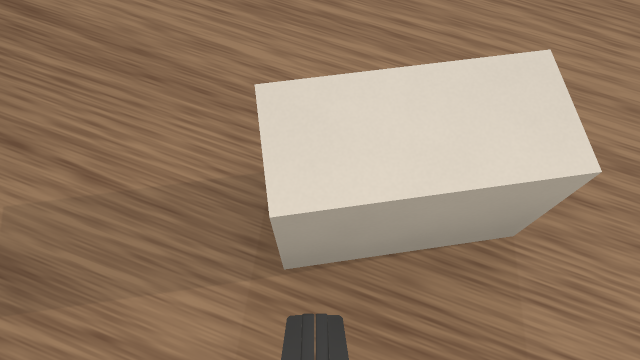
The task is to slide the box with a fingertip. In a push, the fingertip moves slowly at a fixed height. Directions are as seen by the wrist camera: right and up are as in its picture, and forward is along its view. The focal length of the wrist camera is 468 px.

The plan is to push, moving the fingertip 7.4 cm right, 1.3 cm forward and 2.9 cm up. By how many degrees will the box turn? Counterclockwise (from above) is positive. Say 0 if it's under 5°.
0

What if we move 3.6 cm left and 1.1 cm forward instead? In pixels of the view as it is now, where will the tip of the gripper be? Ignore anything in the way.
[161, 312]
